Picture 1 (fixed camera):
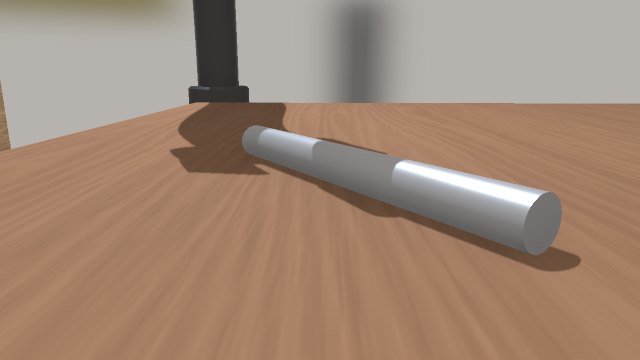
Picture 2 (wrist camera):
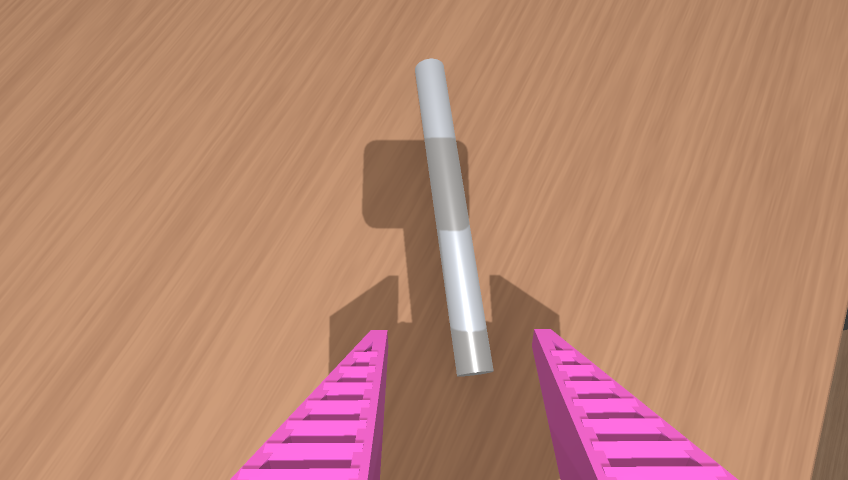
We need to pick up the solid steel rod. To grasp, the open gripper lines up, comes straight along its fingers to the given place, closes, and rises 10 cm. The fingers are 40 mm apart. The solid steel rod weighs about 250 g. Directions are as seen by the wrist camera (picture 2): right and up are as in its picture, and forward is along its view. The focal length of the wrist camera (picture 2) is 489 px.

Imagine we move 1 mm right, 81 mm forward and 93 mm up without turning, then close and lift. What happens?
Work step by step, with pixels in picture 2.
Open fingertips: (403, 91) and (494, 90)
Their height above the table: 48 mm
Way in: clear.
Between the pads: nothing. They close 38 mm to the side of it.
Answer: The fingers miss it, and close on air.

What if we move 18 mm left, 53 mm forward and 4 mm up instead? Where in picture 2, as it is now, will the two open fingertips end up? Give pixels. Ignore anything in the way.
(351, 300) and (455, 300)

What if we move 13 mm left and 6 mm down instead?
(341, 360) and (486, 359)

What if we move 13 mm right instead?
(435, 338) and (580, 337)

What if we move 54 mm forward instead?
(398, 310) and (501, 309)

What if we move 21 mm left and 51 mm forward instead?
(342, 311) and (447, 310)

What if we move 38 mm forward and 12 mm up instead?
(395, 282) and (508, 282)

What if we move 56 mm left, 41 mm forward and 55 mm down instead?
(240, 468) and (352, 467)

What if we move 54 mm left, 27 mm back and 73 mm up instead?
(134, 32) and (315, 31)
